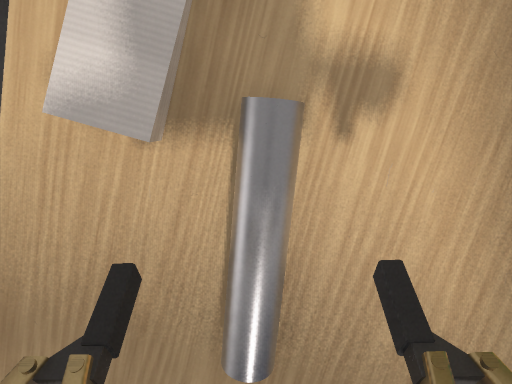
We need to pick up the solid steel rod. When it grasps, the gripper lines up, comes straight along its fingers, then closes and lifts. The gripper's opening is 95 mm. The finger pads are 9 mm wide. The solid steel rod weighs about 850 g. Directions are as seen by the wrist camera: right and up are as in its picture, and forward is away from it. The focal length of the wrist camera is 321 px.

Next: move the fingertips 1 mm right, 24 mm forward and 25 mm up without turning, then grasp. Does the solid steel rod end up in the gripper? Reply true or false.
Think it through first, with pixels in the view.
Open fingertips: (159, 207) and (357, 204)
Their height above the table: 28 mm
Way in: clear.
The fingers overlap it by 6 mm from their tips.
They meet a corner or a slope.
That's too steep for friction to hold.
Answer: false

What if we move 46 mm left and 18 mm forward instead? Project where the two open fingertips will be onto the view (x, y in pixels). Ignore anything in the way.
(54, 261) and (260, 259)

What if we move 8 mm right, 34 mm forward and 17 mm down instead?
(180, 287) and (366, 285)

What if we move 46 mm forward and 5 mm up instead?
(169, 241) and (343, 238)

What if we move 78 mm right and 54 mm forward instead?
(309, 248) and (476, 245)

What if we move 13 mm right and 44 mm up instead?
(172, 163) and (408, 158)

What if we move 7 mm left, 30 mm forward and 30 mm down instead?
(147, 315) and (339, 313)
